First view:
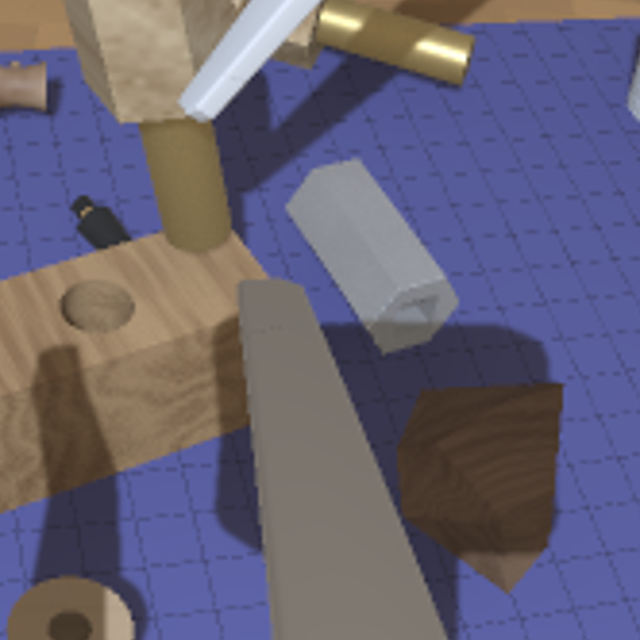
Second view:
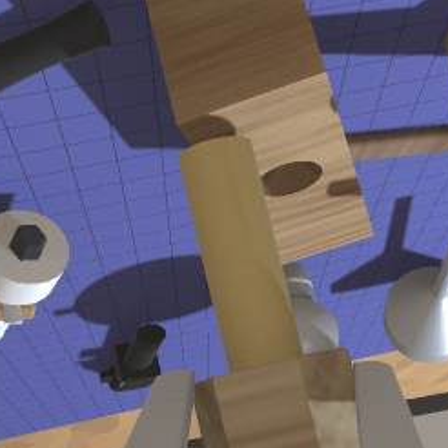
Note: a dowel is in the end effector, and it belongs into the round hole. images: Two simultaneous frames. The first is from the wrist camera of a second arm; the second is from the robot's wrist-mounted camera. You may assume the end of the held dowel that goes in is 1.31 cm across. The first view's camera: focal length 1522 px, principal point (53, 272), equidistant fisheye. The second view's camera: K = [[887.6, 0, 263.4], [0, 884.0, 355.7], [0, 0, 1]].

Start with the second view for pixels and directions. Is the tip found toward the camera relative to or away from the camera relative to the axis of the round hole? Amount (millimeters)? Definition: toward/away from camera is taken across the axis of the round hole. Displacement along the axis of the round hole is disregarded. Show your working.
The second view: tip at (214, 150), round hole at (288, 179)
The first view: tip at (197, 226), round hole at (97, 305)
Let g be the gap along the axis, d the offset away from the second view's camera, and s the offset to the right in the second view
s ≈ -11.9 mm
In the second view it looks -8.5 mm out along the axis: 0.9 g + 0.44 d + 0.02 s = -8.5
In the first view it looks 18.7 mm across the axis (right is positive): -0.94 d + 0.35 s = 18.7
Solving: g = 2.7 mm, d = -24.3 mm
Answer: toward, 24.3 mm
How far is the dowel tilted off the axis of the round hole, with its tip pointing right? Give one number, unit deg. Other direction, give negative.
2
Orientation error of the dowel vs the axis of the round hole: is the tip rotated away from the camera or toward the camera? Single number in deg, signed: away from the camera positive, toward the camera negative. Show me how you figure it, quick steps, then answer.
If it were straight, the dowel would be seen about 61° from end-on
It's seen about 74° from end-on
Its rear end leans 74 - 61 = 13° away from the camera, so its tip points toward the camera
Answer: -13
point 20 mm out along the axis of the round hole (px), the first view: (100, 226)
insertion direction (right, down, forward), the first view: [-0.01, 0.71, 0.70]
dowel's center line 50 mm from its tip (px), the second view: (282, 429)
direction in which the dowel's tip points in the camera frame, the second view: [-0.23, -0.97, 0.05]
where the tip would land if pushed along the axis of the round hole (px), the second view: (211, 136)
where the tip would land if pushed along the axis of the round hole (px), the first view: (196, 236)
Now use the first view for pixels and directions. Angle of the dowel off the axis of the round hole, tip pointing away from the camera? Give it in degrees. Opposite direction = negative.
4
